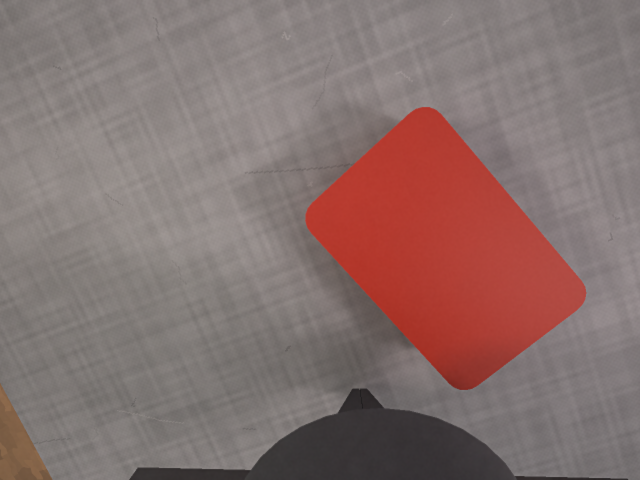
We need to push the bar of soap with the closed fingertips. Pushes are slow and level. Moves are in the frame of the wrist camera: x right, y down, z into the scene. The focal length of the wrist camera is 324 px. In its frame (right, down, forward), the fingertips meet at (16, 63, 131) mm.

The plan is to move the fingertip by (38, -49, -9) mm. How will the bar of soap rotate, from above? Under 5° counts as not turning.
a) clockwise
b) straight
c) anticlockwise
c
